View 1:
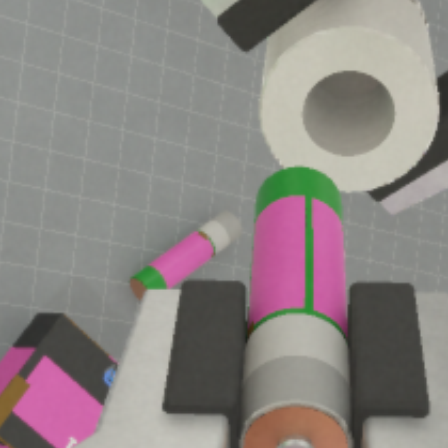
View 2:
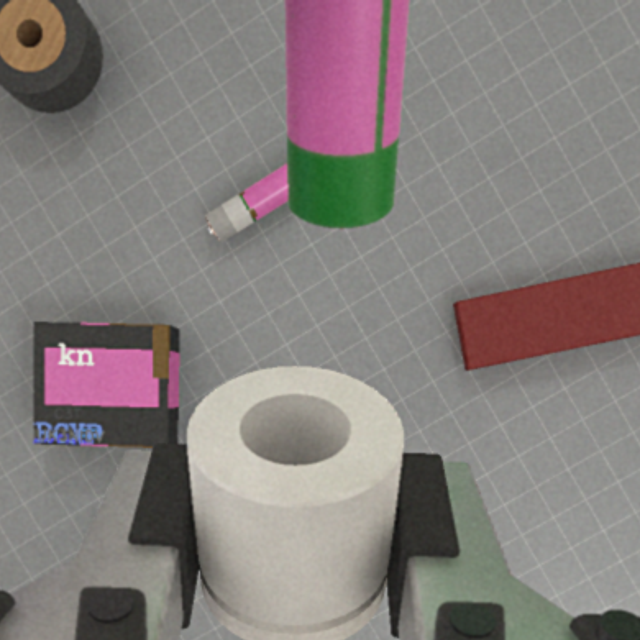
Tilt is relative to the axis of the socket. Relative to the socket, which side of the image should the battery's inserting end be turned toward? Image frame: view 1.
Right

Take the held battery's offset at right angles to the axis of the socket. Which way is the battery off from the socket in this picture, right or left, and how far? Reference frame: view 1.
Left, 6 mm

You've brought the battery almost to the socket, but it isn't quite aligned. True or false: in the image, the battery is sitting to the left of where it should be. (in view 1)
True
